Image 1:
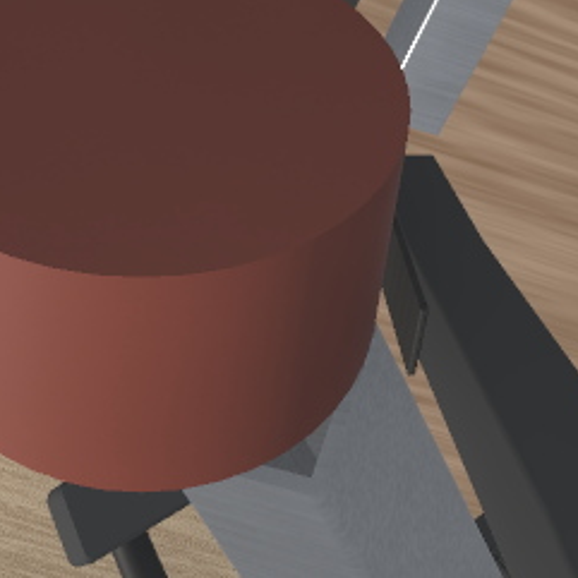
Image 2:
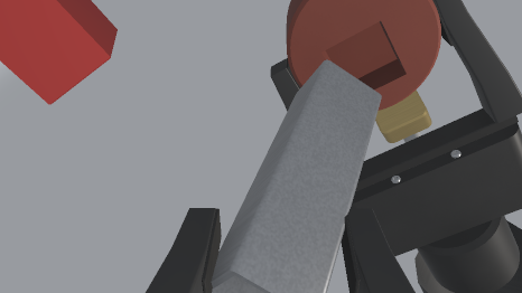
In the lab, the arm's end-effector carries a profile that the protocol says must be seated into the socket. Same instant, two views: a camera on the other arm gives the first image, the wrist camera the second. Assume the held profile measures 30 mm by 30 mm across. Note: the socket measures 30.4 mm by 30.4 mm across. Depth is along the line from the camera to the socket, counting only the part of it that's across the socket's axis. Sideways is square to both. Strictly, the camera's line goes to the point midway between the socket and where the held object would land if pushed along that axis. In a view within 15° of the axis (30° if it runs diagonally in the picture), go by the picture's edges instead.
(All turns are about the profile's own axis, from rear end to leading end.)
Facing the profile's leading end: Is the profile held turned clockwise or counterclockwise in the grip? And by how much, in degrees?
27° counterclockwise
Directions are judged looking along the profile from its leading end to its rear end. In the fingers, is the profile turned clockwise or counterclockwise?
counterclockwise
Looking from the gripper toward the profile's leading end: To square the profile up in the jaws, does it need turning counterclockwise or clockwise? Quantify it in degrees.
27° counterclockwise
